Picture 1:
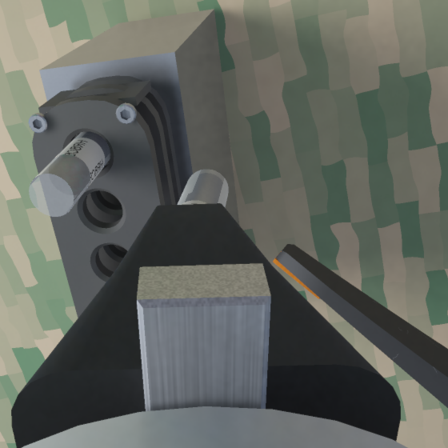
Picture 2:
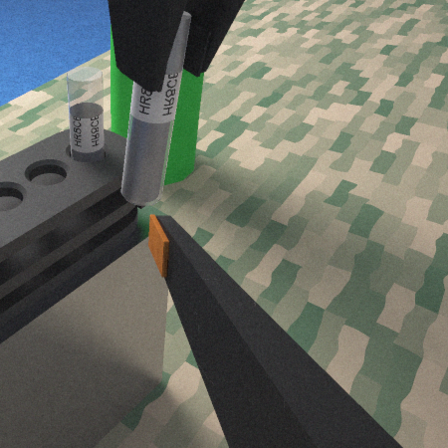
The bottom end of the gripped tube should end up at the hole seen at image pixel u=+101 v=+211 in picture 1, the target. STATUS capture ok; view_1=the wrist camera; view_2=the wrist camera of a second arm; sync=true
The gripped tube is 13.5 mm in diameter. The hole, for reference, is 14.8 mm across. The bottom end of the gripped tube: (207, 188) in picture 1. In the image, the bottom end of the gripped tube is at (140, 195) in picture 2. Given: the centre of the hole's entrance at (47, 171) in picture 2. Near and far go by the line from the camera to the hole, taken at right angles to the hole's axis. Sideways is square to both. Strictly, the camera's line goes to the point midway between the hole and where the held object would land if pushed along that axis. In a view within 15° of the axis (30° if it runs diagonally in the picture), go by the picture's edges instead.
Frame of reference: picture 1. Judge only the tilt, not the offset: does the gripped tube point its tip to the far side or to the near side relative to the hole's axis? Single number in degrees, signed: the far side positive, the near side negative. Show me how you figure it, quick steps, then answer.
Tip at (207, 188)
10 mm back along its center line: (204, 198)
If it were straight, that would be at (203, 201)
The difference has a component of 2.9 px to the near side
At about 2.97 px/mm, that's 2.9 / 2.97 = 1.0 mm
Its back end leans asin(1.0 / 10) = 6° that way, so its tip points to the far side
Final answer: 6
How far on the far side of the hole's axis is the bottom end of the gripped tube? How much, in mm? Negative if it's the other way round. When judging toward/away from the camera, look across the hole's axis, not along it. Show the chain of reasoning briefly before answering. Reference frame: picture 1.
Picture 1: tip at (207, 188), hole at (101, 211)
Picture 2: tip at (140, 195), hole at (47, 171)
Let g be the gap along the axis, d the offset away from picture 1's camera, and s the offset to the right in picture 1
s ≈ 28.1 mm
In picture 1 it looks -25.0 mm out along the axis: 0.52 g + 0.84 d - 0.11 s = -25.0
In picture 2 it looks -10.5 mm out along the axis: 0.83 g - 0.03 d - 0.56 s = -10.5
Solving: g = 5.2 mm, d = -29.3 mm
Final answer: -29.3
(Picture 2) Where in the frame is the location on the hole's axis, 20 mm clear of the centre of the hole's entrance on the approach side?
(43, 126)
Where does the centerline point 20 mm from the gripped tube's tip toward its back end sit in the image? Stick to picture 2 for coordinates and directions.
(148, 143)
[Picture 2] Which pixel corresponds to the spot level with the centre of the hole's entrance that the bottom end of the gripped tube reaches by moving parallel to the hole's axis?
(140, 207)
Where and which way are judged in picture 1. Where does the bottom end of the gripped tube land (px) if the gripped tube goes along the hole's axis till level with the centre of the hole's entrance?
(209, 182)
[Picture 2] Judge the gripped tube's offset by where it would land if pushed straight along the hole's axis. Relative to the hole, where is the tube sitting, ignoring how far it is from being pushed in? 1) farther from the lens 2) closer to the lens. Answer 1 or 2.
2
